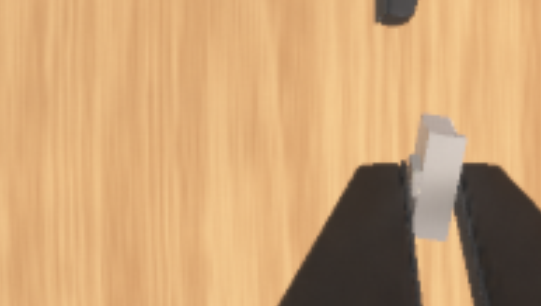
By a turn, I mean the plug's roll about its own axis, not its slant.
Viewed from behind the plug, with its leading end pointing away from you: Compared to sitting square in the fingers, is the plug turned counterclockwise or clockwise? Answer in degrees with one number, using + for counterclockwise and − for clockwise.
-9.1
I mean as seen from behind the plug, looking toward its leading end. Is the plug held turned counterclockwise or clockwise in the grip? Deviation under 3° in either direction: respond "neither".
Clockwise
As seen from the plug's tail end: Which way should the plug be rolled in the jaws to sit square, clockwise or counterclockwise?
Counterclockwise
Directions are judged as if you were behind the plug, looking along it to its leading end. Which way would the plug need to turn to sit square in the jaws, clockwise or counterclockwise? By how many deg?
9.1° counterclockwise
